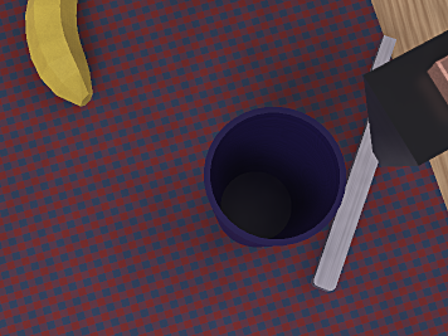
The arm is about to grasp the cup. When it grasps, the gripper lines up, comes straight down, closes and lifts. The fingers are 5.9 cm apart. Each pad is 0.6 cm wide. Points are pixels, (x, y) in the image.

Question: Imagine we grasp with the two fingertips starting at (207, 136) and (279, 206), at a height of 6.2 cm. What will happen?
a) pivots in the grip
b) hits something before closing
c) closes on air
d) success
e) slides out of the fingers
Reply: d
